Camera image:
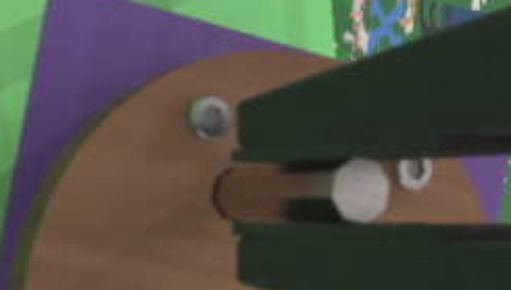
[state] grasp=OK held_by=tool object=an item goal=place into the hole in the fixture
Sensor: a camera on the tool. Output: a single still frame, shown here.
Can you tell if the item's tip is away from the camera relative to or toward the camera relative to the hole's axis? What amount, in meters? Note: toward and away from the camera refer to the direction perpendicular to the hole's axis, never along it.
0.0000 m

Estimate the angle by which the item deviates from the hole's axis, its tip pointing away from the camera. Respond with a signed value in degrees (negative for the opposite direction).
0.0
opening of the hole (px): [236, 194]
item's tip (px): [243, 194]
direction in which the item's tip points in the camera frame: [-0.39, -0.02, 0.92]
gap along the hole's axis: 0.0023 m
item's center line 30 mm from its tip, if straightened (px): [355, 191]
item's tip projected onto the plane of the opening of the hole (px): [235, 194]
